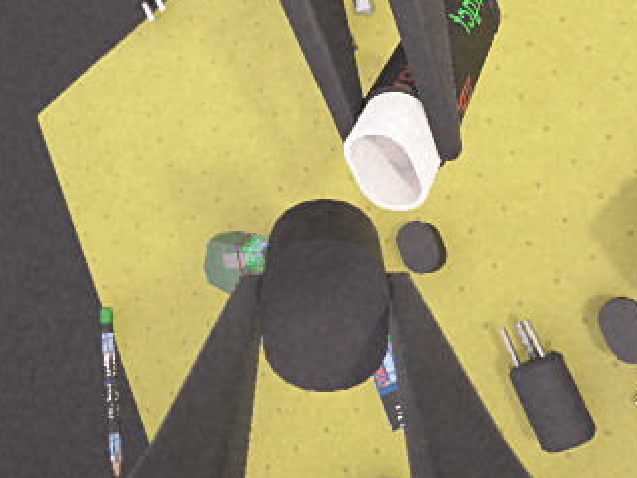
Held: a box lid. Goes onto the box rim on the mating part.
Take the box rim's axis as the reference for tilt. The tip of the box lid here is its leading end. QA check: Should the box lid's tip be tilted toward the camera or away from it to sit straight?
The tip should be tilted 29° toward the camera.

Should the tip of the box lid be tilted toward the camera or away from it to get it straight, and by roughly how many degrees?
Toward the camera, 29°

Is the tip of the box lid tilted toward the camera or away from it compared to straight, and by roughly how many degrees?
Away from the camera, 29°

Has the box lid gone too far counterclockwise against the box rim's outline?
No

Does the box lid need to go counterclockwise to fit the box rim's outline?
Yes

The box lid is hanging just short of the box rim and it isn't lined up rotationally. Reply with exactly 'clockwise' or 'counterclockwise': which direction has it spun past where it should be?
clockwise

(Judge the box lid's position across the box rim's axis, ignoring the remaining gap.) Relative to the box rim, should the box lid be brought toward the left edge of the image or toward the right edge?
It should be brought toward the right edge.

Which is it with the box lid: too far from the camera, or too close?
Too close to the camera, 2.0 mm.

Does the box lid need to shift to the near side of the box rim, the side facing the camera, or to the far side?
far

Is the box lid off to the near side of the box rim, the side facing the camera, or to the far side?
near

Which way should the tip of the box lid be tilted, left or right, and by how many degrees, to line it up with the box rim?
Right, 14 degrees

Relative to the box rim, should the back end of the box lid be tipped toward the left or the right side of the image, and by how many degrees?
Toward the left side, 14 degrees
